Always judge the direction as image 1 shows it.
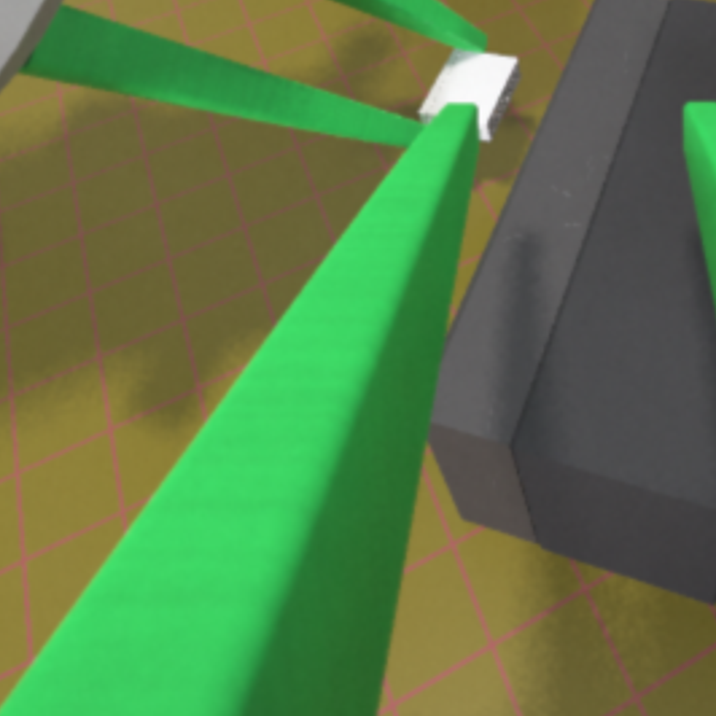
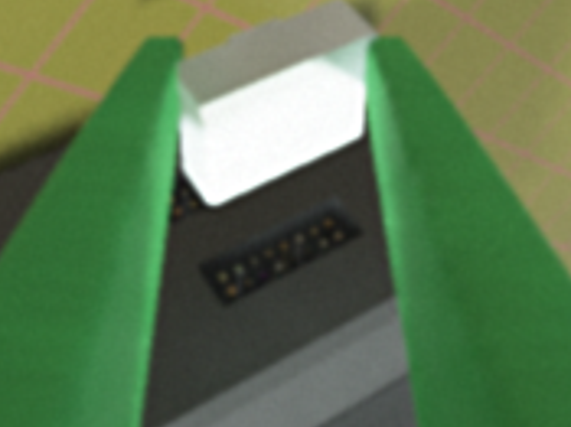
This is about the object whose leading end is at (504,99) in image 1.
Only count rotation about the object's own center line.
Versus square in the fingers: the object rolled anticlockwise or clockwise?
Clockwise

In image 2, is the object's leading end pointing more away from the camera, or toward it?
Away
